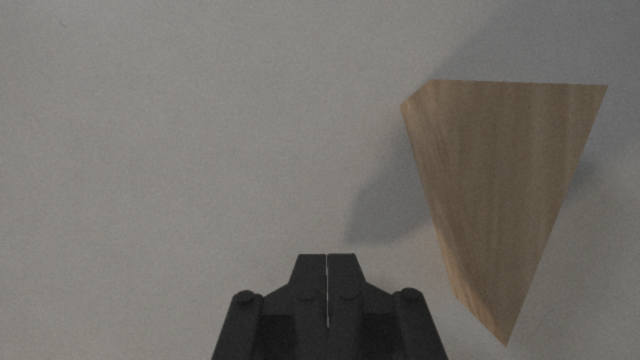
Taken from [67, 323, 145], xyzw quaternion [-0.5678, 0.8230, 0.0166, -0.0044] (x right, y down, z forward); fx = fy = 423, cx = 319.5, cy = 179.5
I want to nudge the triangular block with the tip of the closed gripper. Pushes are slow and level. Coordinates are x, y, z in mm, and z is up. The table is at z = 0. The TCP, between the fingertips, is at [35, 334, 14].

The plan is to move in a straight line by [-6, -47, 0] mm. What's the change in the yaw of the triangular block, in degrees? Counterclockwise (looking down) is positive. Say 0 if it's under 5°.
45

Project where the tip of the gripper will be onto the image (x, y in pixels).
[477, 237]

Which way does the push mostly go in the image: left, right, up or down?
right

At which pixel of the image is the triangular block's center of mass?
[482, 170]

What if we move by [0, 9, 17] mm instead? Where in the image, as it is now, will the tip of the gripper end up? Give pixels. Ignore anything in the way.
[297, 302]

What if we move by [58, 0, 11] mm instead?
[253, 91]
